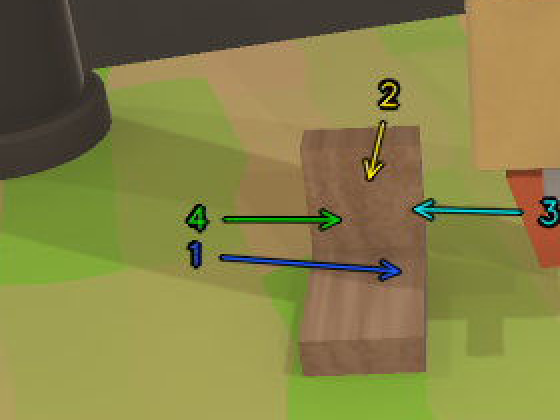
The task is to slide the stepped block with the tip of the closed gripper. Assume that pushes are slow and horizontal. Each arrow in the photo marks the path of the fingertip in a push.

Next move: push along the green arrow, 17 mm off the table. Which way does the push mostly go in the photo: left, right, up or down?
right

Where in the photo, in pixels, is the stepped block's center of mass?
(366, 255)

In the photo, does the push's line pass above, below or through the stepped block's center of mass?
Above it

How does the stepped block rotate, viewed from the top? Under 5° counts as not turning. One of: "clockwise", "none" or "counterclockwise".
clockwise
